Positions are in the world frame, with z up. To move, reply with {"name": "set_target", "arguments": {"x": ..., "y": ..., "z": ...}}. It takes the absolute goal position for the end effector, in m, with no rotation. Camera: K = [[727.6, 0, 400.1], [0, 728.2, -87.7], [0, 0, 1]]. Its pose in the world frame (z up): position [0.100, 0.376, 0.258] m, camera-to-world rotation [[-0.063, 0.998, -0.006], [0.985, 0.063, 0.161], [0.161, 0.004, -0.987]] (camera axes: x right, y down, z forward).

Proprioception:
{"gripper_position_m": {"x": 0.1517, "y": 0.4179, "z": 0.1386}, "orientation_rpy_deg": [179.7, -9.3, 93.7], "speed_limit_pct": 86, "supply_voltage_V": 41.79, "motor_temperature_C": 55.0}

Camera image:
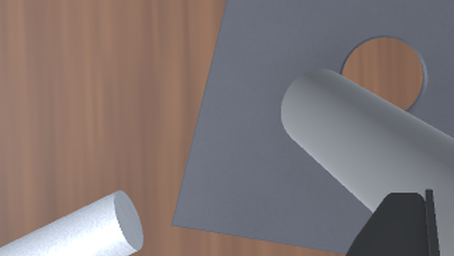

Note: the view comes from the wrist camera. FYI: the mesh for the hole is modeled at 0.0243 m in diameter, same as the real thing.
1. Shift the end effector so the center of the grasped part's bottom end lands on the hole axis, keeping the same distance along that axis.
{"name": "set_target", "arguments": {"x": 0.1444, "y": 0.4365, "z": 0.1386}}

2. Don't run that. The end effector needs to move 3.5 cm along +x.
{"name": "set_target", "arguments": {"x": 0.1867, "y": 0.4179, "z": 0.1386}}
